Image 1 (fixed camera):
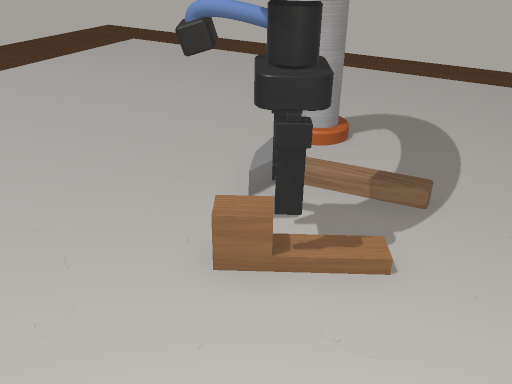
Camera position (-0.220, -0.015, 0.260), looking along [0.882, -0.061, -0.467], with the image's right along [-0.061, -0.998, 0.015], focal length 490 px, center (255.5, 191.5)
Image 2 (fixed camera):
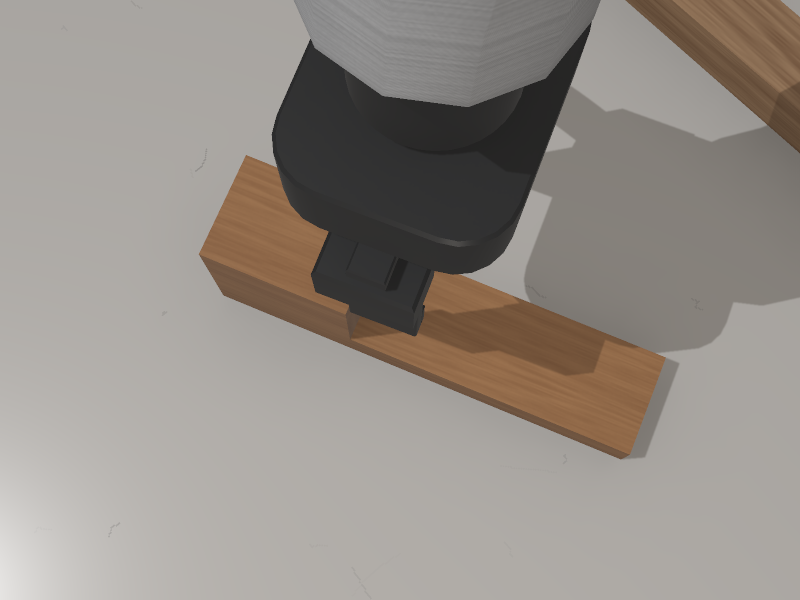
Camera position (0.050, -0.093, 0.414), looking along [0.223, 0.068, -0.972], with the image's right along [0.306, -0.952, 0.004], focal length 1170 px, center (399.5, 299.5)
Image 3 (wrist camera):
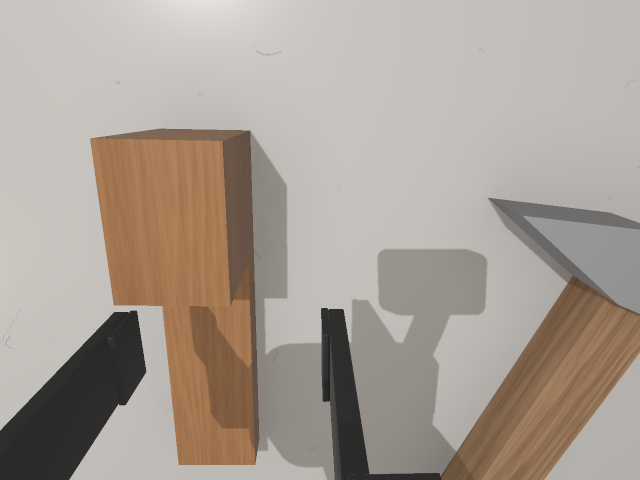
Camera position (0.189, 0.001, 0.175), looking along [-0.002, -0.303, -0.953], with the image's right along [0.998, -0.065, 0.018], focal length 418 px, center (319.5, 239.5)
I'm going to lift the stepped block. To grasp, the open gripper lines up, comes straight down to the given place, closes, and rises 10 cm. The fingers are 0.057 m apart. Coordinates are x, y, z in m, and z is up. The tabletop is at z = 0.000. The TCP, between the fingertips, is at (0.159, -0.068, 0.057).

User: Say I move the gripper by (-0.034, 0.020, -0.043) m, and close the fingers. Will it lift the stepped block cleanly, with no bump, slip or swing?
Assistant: No

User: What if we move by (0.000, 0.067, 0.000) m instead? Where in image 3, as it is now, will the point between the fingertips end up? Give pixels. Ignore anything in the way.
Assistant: (200, 124)

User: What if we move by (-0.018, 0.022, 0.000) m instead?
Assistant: (164, 281)

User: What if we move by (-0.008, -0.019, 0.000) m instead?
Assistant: (216, 392)

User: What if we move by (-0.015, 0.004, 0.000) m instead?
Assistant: (184, 332)

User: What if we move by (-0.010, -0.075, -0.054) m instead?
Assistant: (250, 415)

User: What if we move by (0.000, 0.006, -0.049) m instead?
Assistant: (251, 266)

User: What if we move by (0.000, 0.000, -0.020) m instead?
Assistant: (241, 311)
